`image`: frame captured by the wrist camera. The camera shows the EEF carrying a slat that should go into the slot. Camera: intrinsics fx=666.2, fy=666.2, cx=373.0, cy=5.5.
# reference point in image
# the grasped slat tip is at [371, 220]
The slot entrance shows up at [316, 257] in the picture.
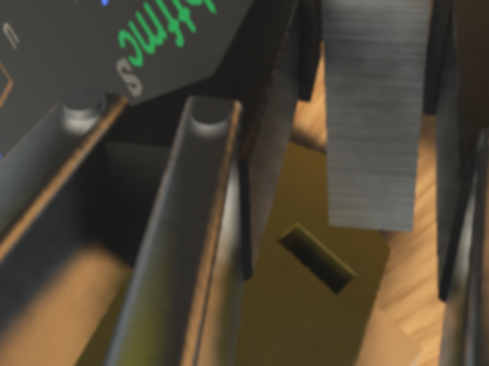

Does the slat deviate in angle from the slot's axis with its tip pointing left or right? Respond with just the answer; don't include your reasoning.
right
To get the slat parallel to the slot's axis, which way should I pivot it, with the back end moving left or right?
right
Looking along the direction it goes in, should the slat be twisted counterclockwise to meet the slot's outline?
No.
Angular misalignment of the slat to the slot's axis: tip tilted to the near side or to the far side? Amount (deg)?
2° to the near side
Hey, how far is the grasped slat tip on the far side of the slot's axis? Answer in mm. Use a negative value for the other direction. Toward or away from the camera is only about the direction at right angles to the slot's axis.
-3.6
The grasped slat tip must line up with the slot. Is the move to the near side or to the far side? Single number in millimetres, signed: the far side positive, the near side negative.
3.6
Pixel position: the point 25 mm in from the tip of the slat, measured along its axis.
[373, 143]
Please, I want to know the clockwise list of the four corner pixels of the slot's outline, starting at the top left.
[278, 240], [297, 224], [355, 275], [337, 293]
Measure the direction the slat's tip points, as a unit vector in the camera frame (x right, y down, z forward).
[-0.02, 0.83, 0.56]
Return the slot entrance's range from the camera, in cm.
18.4 cm
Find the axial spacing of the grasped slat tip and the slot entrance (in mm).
25.3
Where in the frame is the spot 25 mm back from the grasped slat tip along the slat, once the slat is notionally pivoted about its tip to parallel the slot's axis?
[389, 148]
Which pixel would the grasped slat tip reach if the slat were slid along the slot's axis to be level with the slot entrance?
[356, 280]
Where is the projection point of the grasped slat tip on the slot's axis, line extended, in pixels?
[327, 196]
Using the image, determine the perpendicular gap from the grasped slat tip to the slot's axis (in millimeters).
11.8
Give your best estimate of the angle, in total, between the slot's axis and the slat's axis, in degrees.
9
